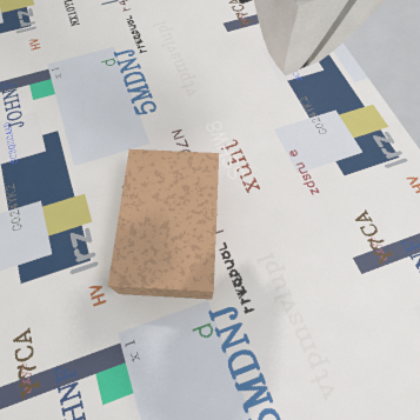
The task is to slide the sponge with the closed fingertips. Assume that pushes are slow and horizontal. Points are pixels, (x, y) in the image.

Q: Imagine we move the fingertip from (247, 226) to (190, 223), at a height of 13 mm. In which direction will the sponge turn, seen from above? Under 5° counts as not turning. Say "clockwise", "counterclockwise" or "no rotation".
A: no rotation
